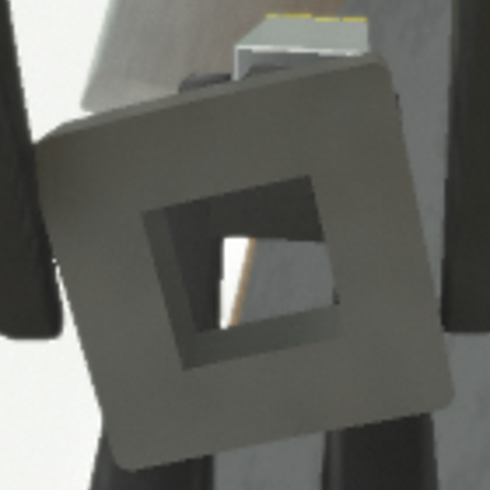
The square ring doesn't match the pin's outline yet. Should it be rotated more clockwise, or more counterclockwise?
It should be rotated more clockwise.

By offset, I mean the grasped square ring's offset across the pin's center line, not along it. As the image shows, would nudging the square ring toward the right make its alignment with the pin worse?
No

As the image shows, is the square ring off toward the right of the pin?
No

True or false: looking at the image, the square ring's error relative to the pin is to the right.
False

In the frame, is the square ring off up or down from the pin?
down

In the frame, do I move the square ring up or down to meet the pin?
up

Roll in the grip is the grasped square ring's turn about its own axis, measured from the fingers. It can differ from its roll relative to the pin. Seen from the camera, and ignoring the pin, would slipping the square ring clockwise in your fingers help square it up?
Yes

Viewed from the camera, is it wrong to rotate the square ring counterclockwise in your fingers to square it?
Yes
